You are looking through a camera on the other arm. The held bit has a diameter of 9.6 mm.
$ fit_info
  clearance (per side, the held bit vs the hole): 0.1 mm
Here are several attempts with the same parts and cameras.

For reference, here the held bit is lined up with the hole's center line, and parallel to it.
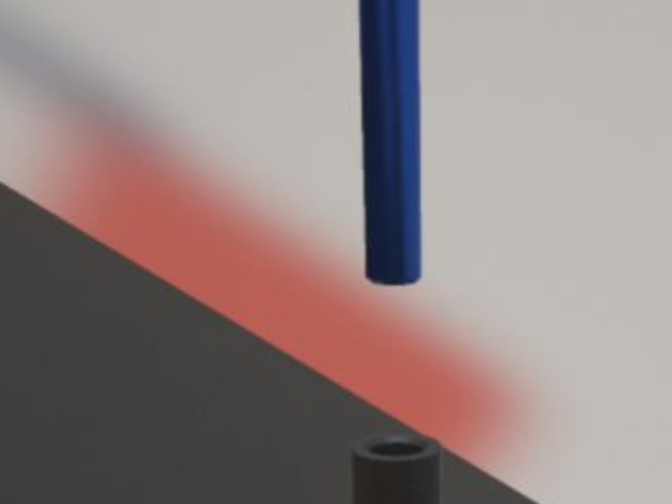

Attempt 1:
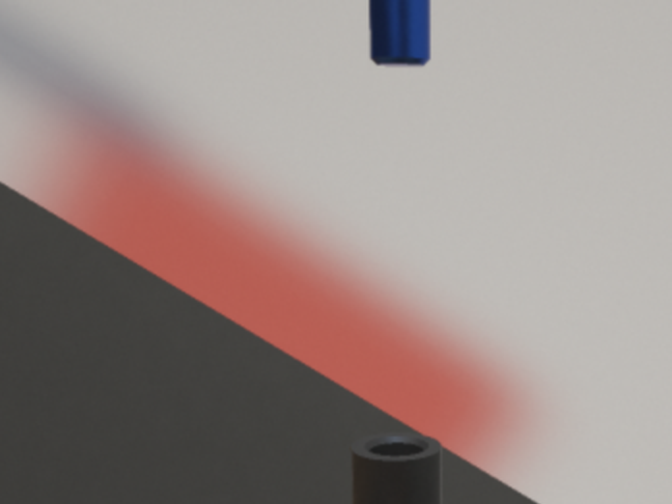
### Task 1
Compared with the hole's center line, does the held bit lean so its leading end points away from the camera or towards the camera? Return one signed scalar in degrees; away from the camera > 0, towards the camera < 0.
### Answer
0
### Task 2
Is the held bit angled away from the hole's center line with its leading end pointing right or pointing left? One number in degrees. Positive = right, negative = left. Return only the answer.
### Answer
0
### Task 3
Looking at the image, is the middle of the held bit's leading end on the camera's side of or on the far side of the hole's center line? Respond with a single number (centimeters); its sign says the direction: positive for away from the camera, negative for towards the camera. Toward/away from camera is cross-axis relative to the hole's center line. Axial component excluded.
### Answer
0.0
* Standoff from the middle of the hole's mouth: 6.4 cm

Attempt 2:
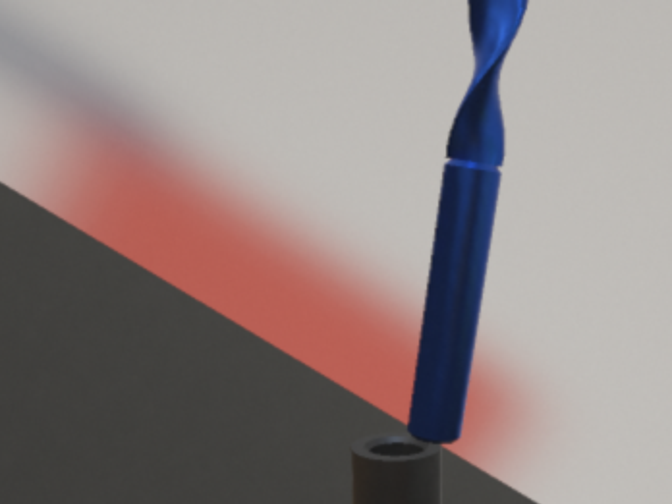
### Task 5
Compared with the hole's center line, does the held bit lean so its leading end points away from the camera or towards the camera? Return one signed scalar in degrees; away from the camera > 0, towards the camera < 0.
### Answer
-3
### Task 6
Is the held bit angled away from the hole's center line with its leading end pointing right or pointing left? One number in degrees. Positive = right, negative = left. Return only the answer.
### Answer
-8
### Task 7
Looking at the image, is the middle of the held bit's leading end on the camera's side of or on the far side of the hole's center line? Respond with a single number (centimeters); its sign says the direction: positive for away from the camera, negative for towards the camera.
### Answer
-0.4
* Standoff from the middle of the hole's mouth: 0.3 cm

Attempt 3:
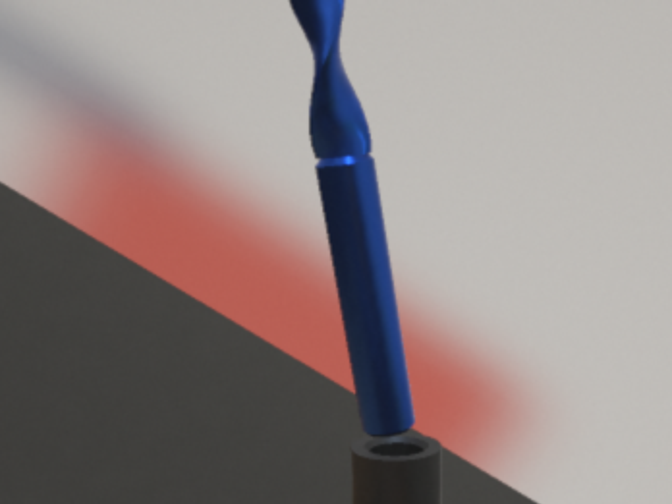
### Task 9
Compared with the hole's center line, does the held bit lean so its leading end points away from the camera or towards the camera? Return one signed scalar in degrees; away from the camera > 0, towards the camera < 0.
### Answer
2
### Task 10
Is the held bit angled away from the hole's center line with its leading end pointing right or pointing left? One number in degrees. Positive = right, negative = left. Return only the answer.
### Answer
8
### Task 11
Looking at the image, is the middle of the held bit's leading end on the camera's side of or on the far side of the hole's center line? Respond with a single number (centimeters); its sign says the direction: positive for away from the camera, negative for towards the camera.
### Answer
-0.2
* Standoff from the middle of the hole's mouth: 0.4 cm

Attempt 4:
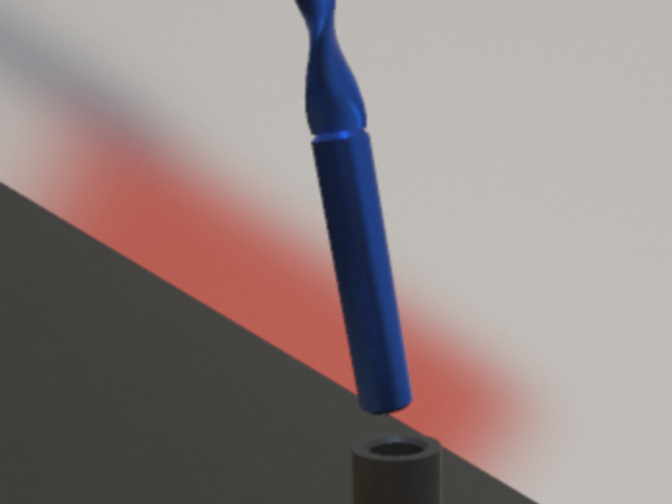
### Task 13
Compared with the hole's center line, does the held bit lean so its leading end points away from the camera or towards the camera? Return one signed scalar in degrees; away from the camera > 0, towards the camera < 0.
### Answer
1
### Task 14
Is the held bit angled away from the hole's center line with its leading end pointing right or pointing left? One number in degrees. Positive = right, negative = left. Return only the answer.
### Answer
8
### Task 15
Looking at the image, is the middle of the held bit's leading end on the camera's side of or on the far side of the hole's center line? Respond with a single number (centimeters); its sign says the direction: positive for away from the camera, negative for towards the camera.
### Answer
0.0
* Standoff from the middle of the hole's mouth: 0.7 cm

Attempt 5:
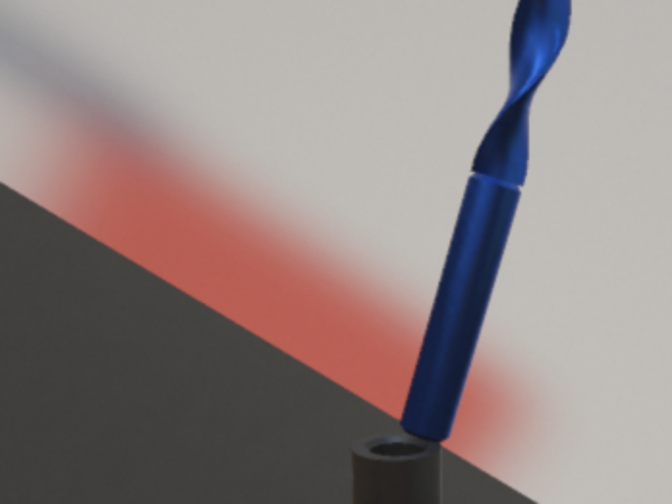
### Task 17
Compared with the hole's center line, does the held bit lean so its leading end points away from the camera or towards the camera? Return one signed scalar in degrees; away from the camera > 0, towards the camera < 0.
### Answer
-4
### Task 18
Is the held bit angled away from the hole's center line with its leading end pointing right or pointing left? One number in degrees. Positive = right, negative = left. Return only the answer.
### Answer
-16
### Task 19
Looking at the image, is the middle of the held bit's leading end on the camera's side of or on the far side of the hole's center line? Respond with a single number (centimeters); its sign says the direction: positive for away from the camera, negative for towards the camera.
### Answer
0.3
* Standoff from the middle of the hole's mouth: 0.1 cm

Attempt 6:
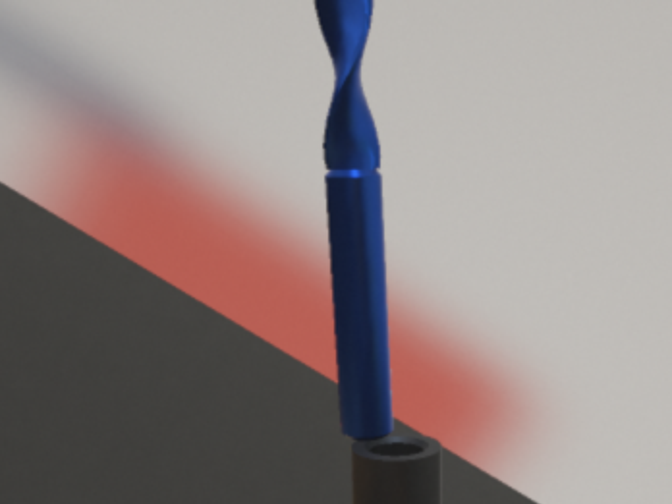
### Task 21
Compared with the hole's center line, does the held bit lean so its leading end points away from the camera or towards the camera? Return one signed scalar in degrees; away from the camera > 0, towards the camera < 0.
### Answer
0
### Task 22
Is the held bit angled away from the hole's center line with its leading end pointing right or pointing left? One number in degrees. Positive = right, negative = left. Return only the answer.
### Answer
1
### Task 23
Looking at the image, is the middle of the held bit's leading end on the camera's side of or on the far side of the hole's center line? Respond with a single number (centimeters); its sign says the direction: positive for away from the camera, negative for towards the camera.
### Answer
0.5
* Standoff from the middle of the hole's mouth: 0.1 cm

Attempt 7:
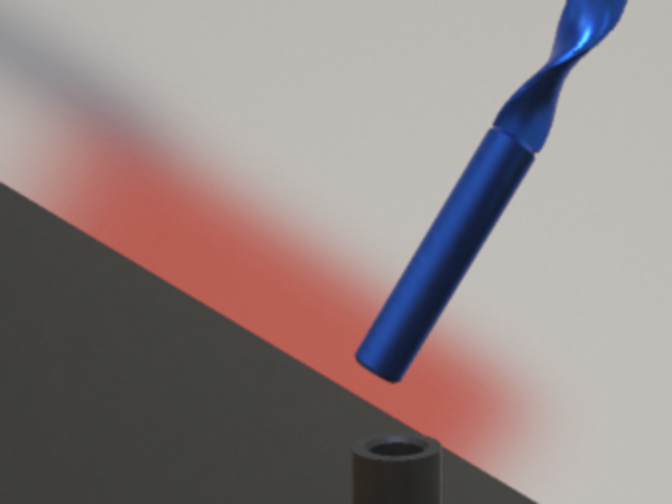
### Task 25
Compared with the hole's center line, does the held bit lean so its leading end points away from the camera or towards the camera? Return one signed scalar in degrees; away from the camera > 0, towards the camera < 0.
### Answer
-7
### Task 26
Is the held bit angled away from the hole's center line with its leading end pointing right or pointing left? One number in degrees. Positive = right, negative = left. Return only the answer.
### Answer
-32
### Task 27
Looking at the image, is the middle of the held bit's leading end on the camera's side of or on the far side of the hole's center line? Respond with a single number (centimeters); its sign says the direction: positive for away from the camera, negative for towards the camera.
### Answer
0.2
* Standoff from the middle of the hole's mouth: 1.3 cm
